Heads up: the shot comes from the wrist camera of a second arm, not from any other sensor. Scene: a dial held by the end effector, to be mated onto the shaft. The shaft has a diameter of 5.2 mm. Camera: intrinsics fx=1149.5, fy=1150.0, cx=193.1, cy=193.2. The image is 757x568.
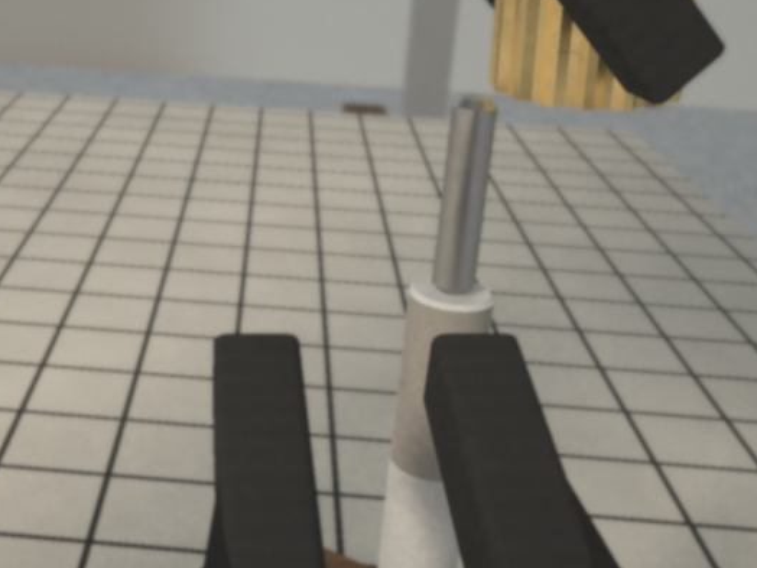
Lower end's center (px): (583, 88)
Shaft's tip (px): (476, 97)
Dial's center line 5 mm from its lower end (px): (587, 47)
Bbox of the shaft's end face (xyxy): [461, 94, 490, 100]
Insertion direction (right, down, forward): [-0.05, 0.95, 0.30]
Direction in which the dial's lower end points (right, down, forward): [0.00, 0.95, 0.31]

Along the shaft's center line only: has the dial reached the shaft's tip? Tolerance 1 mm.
Yes
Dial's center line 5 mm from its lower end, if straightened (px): (589, 47)
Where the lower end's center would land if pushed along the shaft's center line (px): (582, 94)

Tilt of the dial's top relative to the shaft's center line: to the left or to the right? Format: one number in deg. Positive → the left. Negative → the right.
+3

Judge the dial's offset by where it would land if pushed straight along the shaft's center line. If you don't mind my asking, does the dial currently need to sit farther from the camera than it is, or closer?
closer

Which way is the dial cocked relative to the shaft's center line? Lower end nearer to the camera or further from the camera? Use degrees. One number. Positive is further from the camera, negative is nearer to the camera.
+1

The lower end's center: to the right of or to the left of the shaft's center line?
Right

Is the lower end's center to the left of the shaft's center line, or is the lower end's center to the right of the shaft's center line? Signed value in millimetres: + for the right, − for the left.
+12.0
